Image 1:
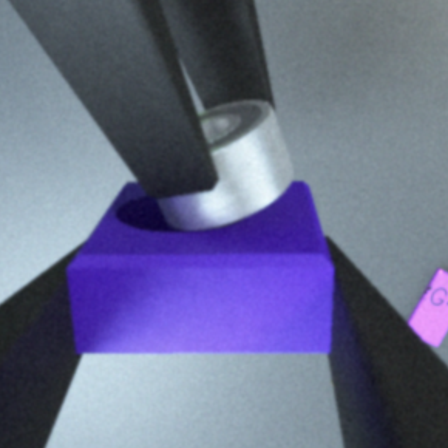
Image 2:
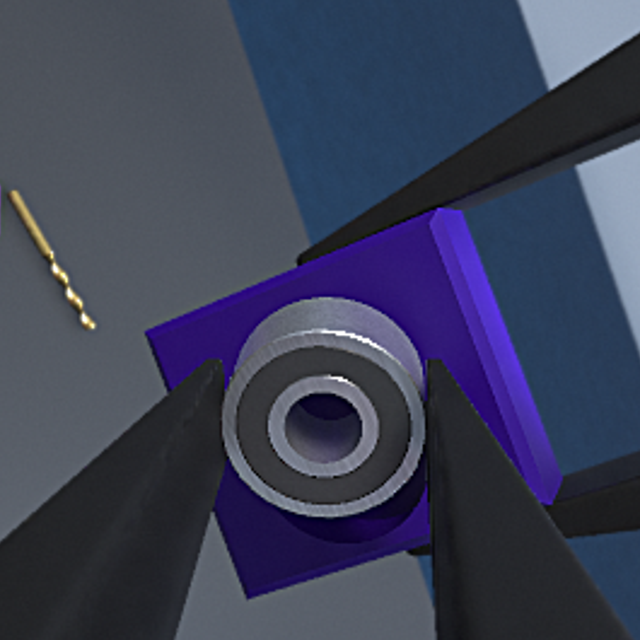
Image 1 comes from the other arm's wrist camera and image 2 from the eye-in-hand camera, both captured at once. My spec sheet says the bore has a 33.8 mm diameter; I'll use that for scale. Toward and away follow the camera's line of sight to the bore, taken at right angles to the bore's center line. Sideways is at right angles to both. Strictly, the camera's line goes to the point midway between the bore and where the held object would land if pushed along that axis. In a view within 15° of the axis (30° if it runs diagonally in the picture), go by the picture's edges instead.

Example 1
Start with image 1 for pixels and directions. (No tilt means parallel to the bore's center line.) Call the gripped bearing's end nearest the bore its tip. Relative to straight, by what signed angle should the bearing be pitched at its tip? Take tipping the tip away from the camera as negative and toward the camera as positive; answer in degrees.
+7°

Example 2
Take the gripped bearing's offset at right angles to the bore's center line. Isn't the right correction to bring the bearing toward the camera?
No

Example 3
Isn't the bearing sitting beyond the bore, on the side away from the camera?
No

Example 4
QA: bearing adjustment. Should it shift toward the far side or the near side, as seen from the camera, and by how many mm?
Far side, 6 mm

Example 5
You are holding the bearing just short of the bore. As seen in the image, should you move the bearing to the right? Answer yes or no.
No

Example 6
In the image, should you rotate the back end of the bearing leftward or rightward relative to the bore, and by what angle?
Rightward, 20°

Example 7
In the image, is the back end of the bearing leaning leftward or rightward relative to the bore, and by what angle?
Leftward, 20°
